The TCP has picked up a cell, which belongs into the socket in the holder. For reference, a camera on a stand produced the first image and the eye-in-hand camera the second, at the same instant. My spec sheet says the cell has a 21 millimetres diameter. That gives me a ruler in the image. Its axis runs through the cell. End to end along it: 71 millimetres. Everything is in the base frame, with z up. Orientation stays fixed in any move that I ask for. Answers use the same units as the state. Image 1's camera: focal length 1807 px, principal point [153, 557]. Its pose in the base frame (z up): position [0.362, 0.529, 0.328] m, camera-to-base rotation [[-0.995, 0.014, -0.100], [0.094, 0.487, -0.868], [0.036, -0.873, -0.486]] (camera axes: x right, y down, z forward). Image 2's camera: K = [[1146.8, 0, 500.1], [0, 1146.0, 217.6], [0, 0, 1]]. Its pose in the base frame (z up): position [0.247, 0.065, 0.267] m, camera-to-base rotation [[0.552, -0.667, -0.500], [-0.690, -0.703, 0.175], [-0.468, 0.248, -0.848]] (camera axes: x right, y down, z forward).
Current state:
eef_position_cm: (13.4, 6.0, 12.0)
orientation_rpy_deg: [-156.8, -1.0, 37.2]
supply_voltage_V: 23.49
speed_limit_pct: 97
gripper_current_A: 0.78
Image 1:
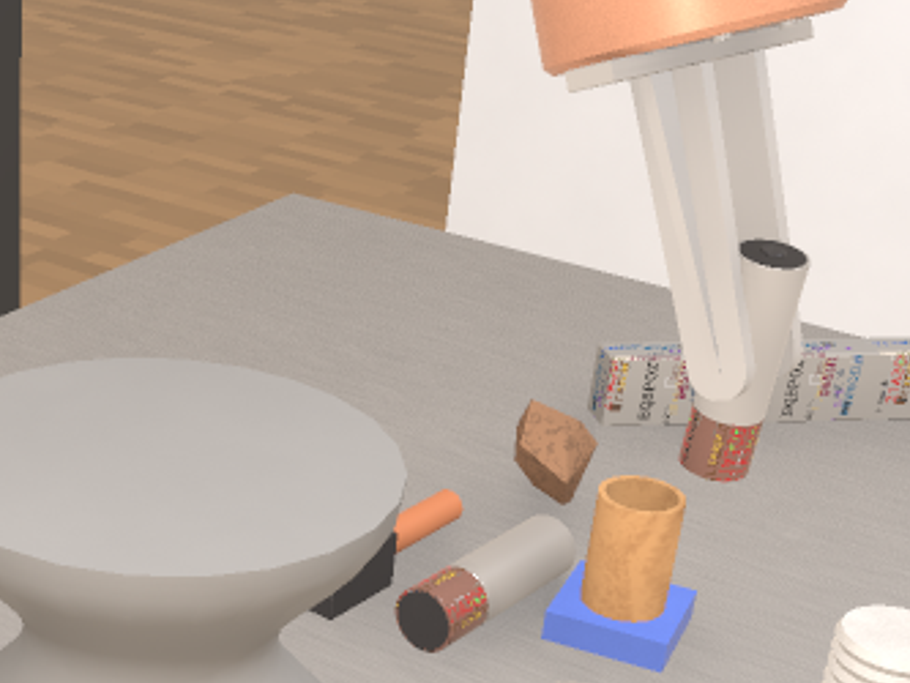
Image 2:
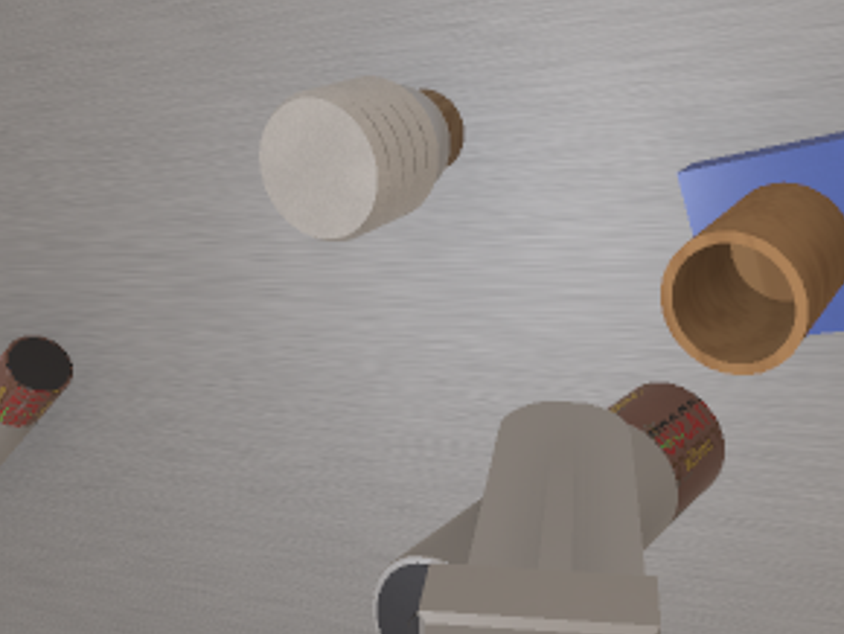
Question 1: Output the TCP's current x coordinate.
13.4
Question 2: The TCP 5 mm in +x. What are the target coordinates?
(13.9, 6.0, 12.0)
